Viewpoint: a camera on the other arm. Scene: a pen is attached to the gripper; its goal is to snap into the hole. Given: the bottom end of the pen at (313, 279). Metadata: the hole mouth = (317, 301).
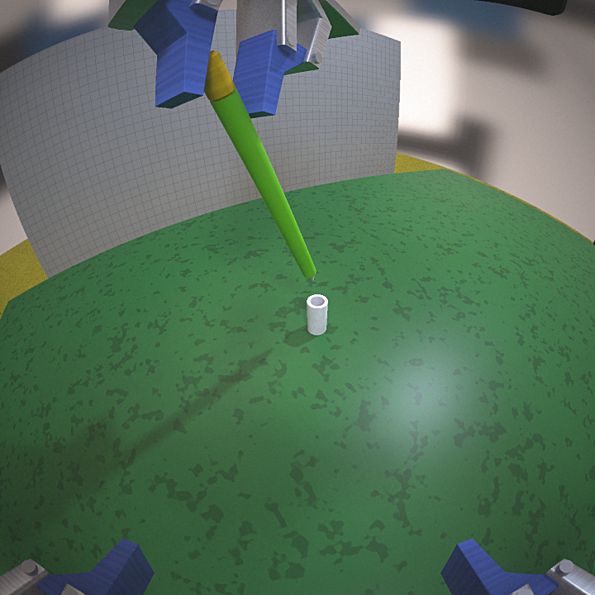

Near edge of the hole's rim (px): (317, 306)
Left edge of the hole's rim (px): (310, 301)
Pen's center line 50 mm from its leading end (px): (293, 237)
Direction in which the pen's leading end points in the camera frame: [0.25, 0.36, 0.90]
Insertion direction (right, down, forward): [0.04, 0.76, 0.65]
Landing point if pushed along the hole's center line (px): (312, 301)
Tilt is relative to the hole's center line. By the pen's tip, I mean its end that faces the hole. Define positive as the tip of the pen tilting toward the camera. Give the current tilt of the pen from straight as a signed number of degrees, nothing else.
-28
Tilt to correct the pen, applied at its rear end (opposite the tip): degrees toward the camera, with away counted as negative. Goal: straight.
-28°
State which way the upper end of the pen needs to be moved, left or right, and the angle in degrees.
Right, 11 degrees
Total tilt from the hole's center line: 29°
